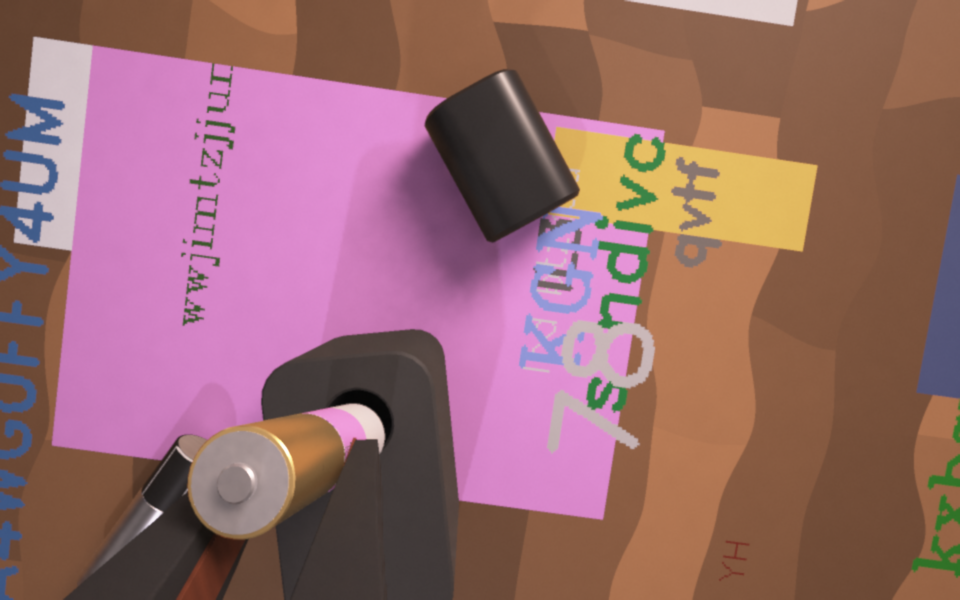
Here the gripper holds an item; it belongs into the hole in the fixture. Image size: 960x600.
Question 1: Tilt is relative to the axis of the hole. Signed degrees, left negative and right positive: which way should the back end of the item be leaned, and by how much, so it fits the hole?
+4°
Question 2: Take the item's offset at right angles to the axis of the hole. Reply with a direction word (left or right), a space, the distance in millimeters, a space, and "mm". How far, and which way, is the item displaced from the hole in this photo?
left 0.9 mm
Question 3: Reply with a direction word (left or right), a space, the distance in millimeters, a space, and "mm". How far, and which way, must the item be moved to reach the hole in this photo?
right 0.9 mm
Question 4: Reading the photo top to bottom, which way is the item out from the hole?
Toward the bottom
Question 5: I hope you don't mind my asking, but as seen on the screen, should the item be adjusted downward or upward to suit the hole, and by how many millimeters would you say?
Upward, 2.5 mm
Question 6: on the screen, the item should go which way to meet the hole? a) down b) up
b
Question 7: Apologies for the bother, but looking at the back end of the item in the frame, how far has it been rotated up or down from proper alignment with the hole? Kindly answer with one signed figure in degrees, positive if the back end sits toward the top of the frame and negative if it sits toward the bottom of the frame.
+11°
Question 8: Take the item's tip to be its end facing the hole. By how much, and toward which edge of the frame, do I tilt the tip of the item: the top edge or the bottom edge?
11° toward the top edge
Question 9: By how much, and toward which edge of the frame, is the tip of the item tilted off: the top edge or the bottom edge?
11° toward the bottom edge
